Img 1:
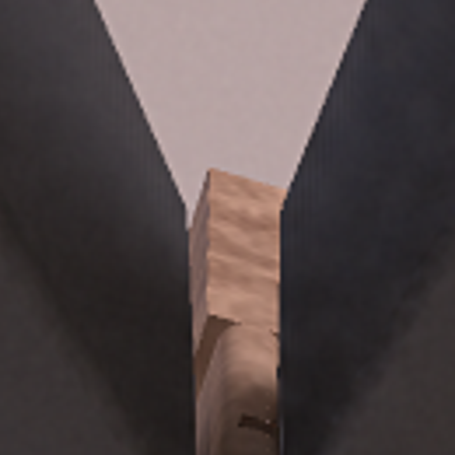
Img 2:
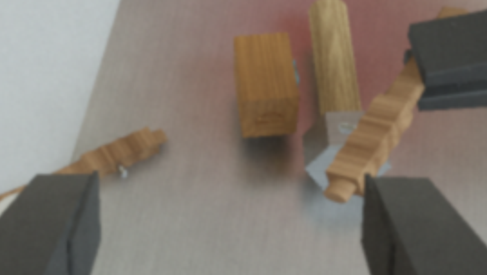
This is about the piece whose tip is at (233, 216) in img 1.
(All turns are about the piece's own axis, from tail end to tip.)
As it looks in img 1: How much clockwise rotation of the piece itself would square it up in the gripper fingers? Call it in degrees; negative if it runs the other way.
-18
